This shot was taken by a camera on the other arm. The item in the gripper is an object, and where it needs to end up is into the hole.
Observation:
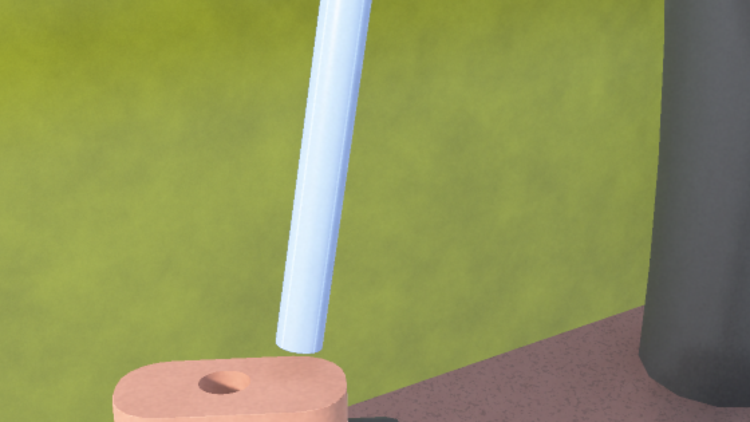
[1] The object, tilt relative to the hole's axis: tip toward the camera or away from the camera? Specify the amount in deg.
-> toward, 3°
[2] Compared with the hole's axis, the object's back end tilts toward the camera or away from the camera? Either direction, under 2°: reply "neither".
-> away
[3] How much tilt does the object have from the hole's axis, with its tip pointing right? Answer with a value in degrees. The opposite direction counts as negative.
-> -10
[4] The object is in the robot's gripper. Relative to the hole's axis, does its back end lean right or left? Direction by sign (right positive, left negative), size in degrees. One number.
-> 10
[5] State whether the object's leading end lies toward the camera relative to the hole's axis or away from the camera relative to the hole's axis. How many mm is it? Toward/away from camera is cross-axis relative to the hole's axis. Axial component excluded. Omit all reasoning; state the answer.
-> away, 3 mm
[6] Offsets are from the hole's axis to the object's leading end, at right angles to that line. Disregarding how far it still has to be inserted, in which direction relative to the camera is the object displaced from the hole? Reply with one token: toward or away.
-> away
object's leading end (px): [298, 344]
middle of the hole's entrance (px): [224, 382]
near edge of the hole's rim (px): [224, 394]
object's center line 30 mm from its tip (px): [330, 115]
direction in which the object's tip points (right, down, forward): [-0.13, 0.97, 0.22]
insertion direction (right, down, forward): [0.03, 0.96, 0.28]
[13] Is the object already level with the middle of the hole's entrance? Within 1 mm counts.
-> no
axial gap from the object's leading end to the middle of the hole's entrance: 3 mm
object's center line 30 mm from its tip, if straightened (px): [290, 115]
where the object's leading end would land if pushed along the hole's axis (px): [299, 368]
